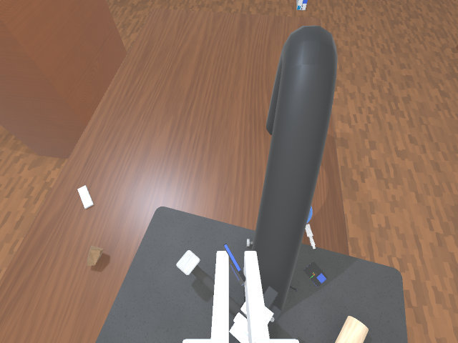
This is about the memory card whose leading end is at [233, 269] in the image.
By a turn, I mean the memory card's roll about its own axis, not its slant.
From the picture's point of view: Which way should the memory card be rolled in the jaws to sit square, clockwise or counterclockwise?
clockwise

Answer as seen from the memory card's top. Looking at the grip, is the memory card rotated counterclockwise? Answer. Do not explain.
yes

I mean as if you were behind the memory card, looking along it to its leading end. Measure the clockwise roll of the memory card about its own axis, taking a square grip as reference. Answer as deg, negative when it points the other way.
-30

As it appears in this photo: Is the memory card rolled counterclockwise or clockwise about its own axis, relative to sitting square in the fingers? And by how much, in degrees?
counterclockwise, 30°
